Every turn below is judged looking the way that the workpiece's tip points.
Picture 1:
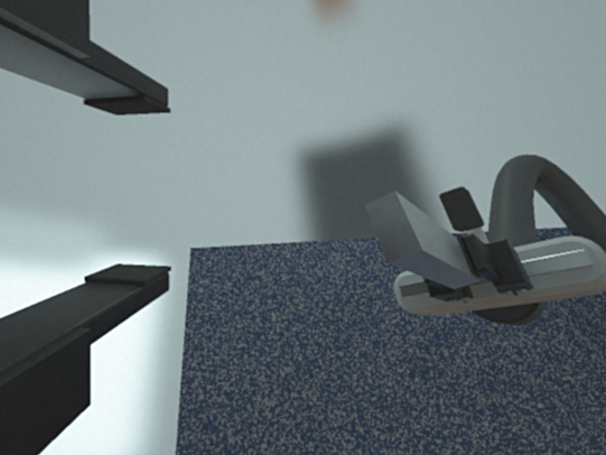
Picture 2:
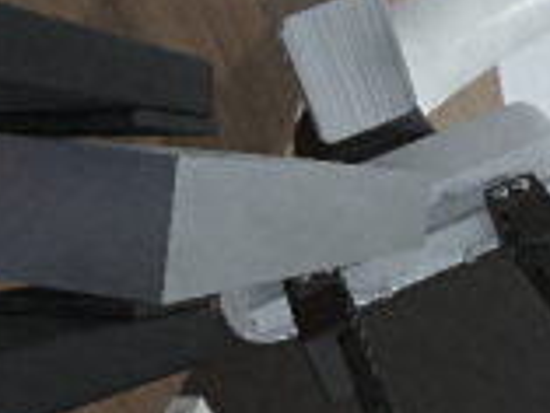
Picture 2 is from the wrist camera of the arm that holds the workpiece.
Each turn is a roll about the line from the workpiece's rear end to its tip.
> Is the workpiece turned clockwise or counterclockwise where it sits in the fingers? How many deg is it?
7° clockwise
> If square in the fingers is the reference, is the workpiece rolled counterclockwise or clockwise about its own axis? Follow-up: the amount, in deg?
7° clockwise
